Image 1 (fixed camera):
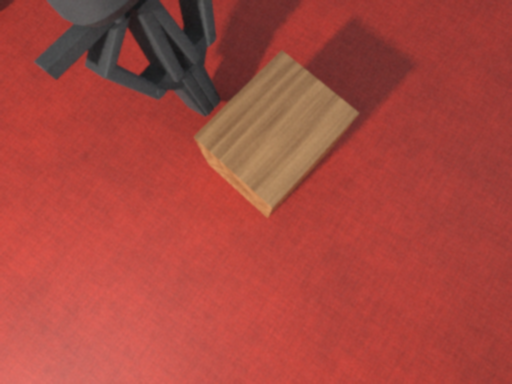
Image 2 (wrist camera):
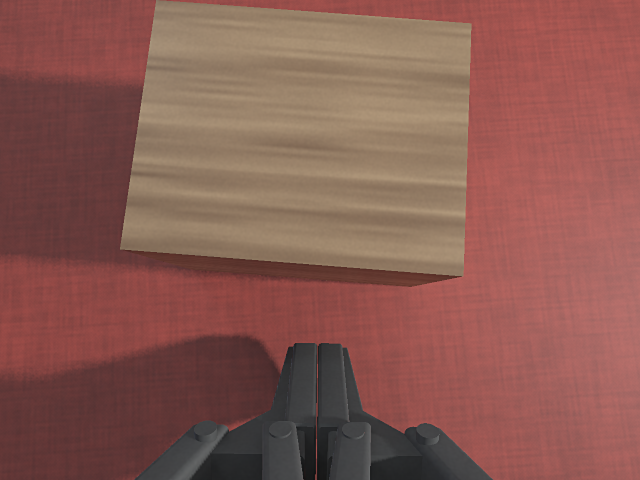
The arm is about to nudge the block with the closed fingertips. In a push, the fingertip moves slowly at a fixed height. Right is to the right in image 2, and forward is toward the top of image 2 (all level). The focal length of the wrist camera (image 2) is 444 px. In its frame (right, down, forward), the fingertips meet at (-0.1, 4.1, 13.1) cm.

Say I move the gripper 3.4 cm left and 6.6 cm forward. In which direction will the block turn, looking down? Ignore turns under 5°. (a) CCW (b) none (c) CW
c

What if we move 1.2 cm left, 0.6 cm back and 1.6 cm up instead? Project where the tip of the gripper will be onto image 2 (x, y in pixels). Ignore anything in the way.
(270, 410)

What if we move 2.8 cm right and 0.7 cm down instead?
(408, 374)
